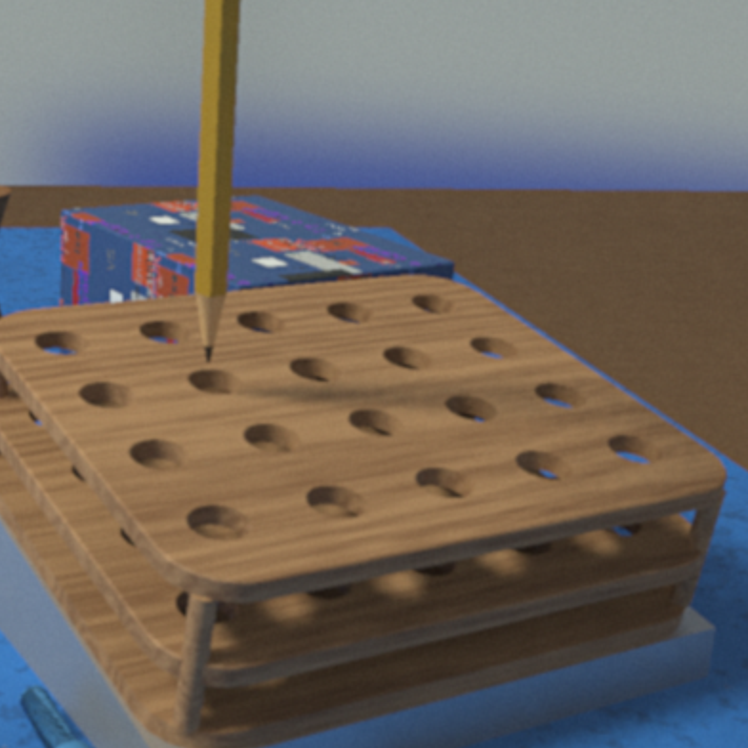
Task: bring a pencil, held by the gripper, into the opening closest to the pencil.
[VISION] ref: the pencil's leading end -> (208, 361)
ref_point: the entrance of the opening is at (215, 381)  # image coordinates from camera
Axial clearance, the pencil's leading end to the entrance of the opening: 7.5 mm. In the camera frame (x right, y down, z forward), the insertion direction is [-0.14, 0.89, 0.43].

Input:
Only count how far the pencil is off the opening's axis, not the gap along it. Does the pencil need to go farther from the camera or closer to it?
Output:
Farther from the camera, by 6.0 mm.
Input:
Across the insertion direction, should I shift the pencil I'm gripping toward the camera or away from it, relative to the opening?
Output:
I should shift it away from the camera.
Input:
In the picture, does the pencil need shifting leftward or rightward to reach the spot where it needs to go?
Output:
It needs shifting rightward.
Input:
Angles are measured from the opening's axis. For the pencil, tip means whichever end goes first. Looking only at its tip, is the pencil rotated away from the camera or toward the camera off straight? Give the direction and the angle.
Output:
Away from the camera, 4°
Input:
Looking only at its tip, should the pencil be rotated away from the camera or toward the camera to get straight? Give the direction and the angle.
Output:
Toward the camera, 4°
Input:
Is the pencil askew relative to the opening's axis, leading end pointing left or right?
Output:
Right
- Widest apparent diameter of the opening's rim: 55 px
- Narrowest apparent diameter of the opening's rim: 24 px
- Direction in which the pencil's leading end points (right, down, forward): [-0.05, 0.87, 0.49]
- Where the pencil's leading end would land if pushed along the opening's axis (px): (204, 392)
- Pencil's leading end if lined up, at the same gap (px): (219, 351)
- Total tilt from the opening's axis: 6°
